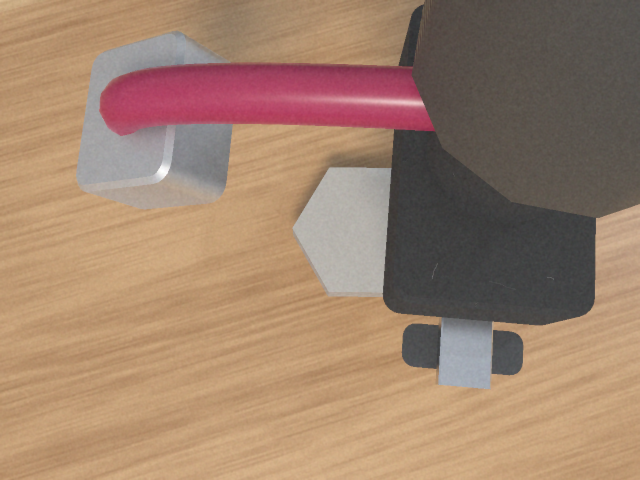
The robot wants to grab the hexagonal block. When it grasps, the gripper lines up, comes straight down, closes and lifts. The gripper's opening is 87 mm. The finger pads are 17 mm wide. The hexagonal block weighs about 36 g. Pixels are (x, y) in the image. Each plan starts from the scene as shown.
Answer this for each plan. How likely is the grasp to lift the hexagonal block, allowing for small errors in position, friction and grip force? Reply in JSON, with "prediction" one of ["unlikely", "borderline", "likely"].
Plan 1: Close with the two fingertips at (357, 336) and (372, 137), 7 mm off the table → {"prediction": "likely"}
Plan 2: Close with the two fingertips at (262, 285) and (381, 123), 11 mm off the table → {"prediction": "borderline"}
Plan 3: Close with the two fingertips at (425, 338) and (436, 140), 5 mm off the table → {"prediction": "unlikely"}
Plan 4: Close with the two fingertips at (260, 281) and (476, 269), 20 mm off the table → {"prediction": "unlikely"}
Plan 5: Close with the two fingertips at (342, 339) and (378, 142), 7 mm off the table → {"prediction": "likely"}
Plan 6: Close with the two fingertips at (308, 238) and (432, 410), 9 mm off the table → {"prediction": "unlikely"}
